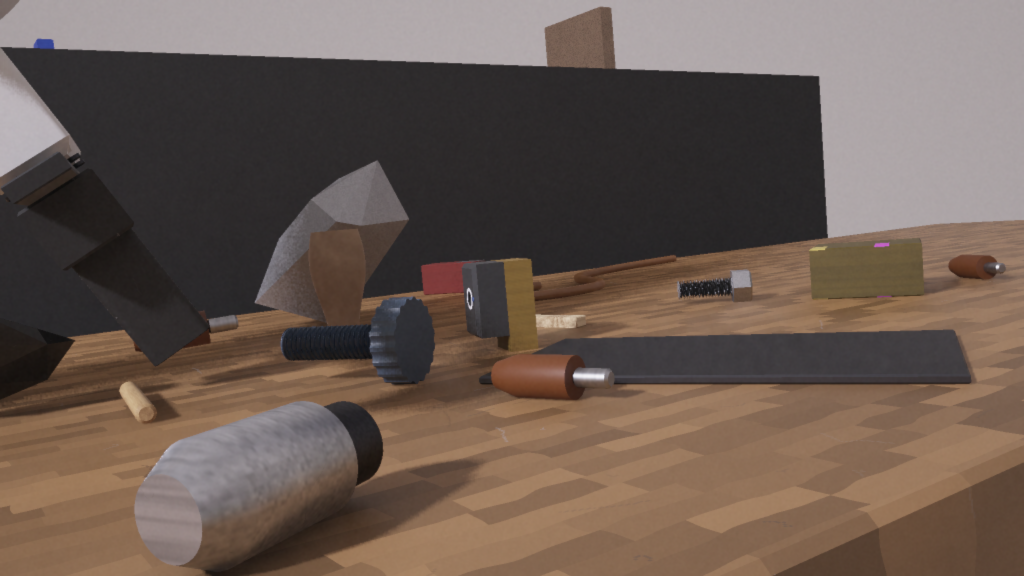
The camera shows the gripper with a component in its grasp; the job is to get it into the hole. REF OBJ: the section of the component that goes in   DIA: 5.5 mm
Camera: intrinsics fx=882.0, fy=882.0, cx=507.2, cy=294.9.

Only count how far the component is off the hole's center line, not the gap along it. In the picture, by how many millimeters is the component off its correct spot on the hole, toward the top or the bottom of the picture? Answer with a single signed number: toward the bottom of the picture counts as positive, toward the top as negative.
-1.0 mm

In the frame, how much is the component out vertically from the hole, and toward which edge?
1.0 mm, toward the top edge

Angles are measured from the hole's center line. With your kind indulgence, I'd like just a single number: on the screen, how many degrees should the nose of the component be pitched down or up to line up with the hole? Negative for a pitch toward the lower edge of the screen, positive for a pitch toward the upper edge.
-4°

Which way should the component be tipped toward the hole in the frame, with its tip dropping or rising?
dropping

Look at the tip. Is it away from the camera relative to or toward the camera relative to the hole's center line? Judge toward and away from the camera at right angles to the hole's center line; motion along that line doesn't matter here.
Away

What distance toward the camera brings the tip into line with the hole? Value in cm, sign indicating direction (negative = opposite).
+1.13

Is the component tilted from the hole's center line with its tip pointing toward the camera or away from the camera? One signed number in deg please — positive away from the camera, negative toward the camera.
+6
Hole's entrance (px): (469, 298)
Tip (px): (237, 321)
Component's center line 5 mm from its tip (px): (223, 324)
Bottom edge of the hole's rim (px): (470, 306)
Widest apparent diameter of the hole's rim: 16 px
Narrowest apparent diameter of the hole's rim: 4 px
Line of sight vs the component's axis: 85 deg
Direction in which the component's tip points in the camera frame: [0.91, -0.17, 0.38]
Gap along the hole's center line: 8.77 cm
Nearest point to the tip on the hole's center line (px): (237, 324)
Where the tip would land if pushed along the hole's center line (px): (462, 297)
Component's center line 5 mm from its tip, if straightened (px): (223, 323)
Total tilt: 7 deg
